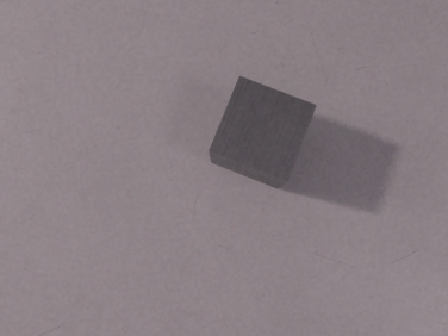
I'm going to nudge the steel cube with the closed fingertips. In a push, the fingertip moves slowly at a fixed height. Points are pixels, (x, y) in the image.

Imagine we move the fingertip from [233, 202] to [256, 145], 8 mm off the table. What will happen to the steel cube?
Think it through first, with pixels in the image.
In the image, it goes mostly up.
The center of mass is at [259, 136]. Projected to the push's height, it's at [258, 140].
The push's line passes through the center of mass.
Pushing up, through the center of mass, slides it with almost no turn.
Answer: It slides along with almost no turn.
